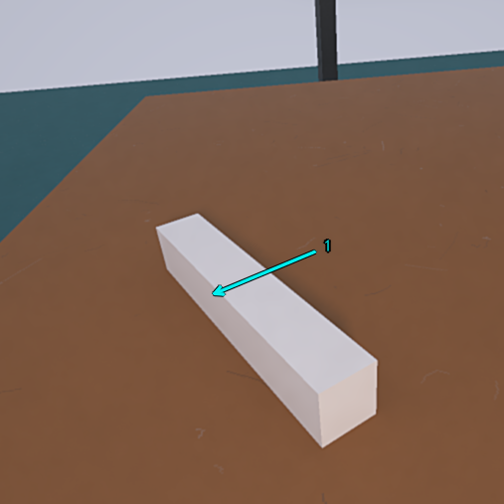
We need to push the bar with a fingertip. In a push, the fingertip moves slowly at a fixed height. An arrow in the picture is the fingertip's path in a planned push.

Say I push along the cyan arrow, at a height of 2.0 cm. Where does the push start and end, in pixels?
From (314, 251) to (214, 293)

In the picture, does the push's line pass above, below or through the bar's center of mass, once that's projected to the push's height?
Above it

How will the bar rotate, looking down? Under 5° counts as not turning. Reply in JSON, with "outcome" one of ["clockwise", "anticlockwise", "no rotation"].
{"outcome": "anticlockwise"}
